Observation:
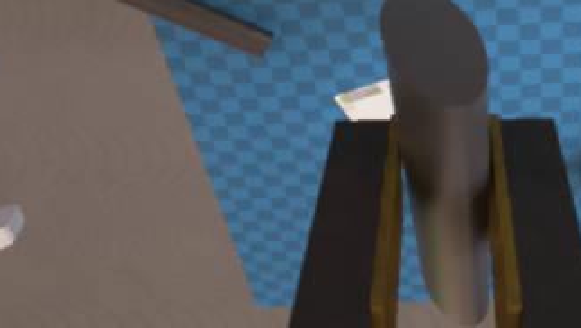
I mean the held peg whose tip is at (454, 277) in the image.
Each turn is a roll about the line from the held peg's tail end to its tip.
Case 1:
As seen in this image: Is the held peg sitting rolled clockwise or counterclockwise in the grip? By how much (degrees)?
counterclockwise, 28.7 degrees
